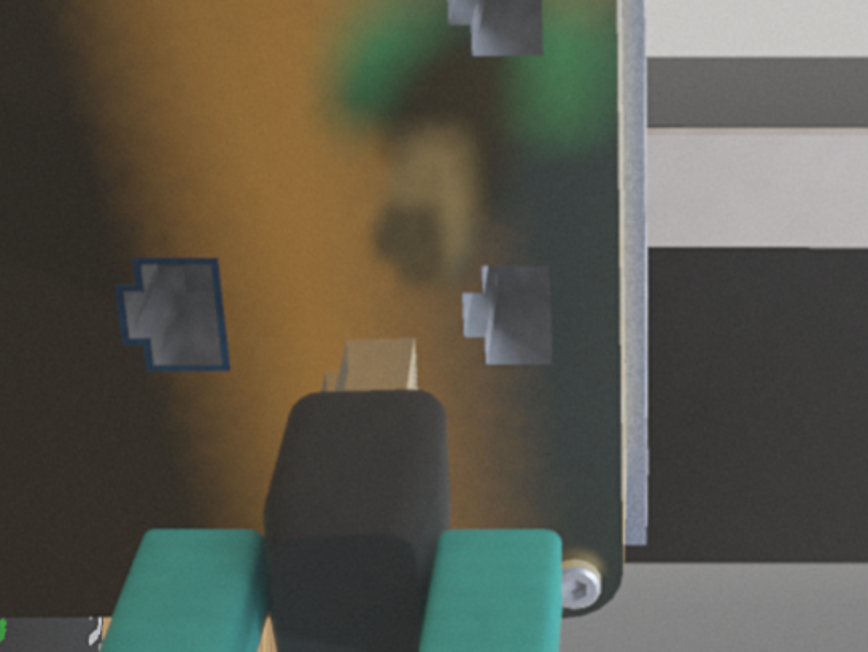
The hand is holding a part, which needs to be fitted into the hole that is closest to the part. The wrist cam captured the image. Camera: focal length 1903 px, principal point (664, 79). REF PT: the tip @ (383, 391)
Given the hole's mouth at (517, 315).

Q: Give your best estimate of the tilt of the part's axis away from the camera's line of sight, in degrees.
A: 27°
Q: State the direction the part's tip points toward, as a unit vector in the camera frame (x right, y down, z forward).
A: [-0.06, -0.30, 0.95]
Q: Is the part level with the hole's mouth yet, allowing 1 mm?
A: No
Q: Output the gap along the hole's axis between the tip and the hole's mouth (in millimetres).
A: 14.4 mm
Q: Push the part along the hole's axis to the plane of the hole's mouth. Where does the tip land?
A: (402, 314)
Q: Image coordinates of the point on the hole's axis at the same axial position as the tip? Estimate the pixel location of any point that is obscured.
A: (507, 392)
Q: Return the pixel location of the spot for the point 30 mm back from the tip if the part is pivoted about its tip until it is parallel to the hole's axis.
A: (335, 592)
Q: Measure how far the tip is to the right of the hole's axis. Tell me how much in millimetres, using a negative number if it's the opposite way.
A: -12.0
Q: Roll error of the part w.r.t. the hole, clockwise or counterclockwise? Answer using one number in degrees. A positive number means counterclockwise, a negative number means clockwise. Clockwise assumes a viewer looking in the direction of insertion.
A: 0
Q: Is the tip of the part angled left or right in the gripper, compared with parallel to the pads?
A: Left
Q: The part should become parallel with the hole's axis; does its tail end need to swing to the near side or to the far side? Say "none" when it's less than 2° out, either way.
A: Far side
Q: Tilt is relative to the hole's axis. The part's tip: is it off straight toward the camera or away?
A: Away, by 8°.
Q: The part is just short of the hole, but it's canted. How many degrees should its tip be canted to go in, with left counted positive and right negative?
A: -2°
